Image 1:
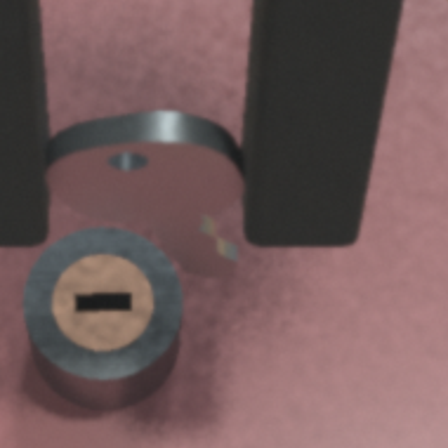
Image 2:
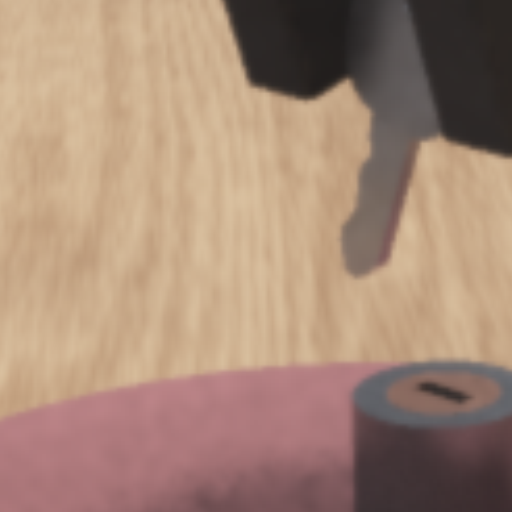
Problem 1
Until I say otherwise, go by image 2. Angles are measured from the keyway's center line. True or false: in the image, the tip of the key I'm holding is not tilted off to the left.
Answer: False
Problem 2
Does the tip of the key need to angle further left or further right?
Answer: Further right
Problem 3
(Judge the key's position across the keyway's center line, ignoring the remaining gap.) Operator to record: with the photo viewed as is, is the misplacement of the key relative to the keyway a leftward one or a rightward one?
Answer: Leftward
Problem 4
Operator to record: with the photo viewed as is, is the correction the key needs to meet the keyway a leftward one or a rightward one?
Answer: Rightward
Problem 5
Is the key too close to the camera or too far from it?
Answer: Too far
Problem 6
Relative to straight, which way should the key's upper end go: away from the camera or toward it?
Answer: Its upper end should go away from the camera.
